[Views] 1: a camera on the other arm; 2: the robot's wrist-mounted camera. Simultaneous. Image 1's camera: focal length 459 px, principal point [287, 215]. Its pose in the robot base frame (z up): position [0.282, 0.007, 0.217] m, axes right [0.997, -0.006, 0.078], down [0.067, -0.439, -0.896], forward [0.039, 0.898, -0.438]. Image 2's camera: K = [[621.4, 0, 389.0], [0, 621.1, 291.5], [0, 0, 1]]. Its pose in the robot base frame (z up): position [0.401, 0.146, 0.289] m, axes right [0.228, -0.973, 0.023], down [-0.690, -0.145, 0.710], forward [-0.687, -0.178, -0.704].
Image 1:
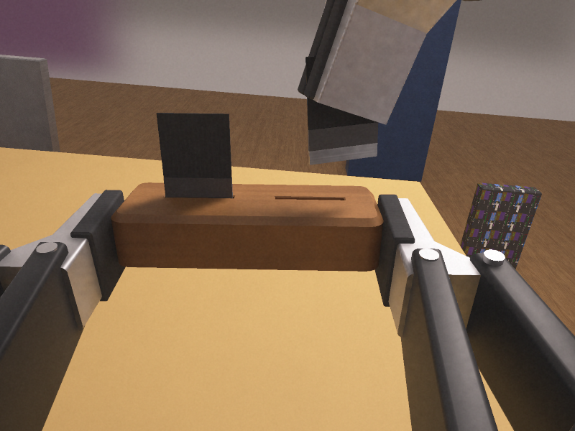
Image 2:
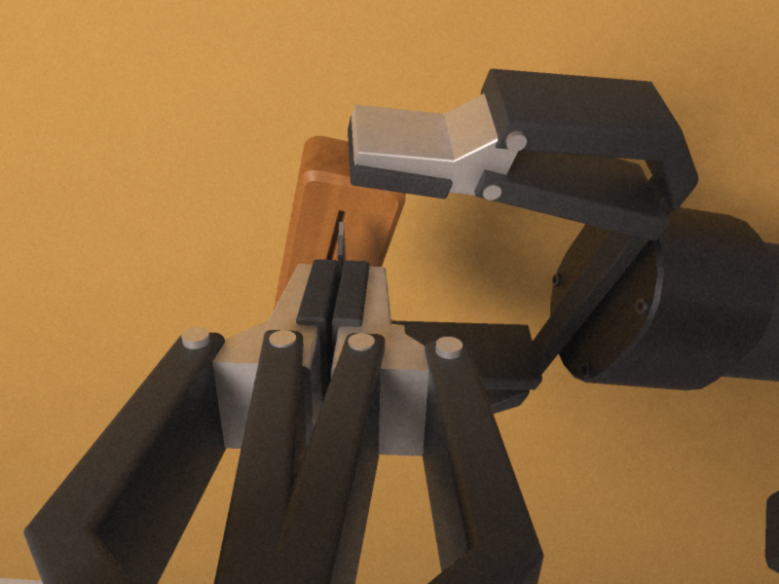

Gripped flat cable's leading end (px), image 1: [343, 160]
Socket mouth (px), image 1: [309, 198]
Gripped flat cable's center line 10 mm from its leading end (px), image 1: [343, 125]
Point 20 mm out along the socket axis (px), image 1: [312, 132]
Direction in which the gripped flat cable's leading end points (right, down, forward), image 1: [0.05, 0.89, 0.45]
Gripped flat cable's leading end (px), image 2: [343, 250]
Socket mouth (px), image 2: [335, 240]
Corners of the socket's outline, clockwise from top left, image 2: [339, 211], [346, 212], [331, 266], [324, 265]
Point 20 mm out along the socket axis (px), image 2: [330, 297]
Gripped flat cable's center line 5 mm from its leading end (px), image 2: [342, 266]
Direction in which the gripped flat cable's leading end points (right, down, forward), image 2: [0.00, -0.80, 0.61]
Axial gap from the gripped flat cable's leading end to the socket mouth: 12.5 mm
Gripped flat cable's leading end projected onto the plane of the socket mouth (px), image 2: [346, 216]
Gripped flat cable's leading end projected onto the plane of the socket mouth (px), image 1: [340, 200]
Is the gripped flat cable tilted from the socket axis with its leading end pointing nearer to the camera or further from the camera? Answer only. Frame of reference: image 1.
Further
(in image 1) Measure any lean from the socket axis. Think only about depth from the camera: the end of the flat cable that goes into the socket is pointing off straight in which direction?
Away from the camera
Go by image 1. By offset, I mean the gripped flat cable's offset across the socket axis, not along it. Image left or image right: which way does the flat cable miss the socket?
Image right
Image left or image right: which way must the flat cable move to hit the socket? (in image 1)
Image left
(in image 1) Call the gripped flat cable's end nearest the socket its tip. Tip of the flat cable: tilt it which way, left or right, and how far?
4° to the left
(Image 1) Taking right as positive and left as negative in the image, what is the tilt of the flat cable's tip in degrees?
4°
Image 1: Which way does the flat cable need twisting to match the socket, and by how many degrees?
Clockwise, 14°
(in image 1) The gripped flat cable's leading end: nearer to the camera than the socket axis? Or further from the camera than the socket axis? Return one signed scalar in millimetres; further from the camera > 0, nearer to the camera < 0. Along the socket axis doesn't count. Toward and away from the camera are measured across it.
-0.4
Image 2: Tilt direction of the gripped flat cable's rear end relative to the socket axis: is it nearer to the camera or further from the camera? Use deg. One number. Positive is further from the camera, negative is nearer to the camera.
4
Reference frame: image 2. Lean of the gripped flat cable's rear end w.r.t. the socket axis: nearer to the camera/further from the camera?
Further
